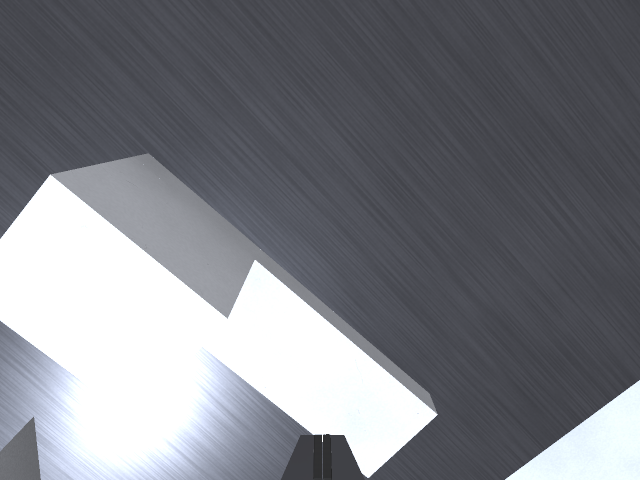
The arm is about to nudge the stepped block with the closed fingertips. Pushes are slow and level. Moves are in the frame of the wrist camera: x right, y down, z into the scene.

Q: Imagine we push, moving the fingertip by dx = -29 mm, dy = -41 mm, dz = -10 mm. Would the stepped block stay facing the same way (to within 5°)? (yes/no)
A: no
